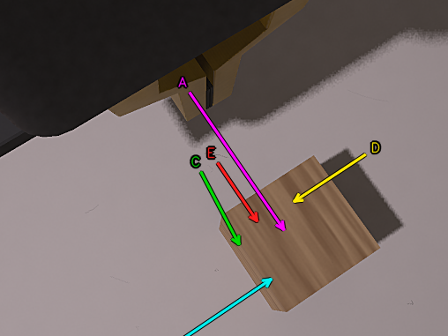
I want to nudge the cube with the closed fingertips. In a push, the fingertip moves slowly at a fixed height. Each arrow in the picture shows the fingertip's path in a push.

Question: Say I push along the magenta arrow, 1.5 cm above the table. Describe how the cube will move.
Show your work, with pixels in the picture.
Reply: The push goes from (189, 93) to (283, 229).
In the picture, it goes mostly down.
The center of mass is at (291, 237).
The push's line passes through the center of mass.
Pushing down, through the center of mass, slides it with almost no turn.
Answer: It slides along with almost no turn.
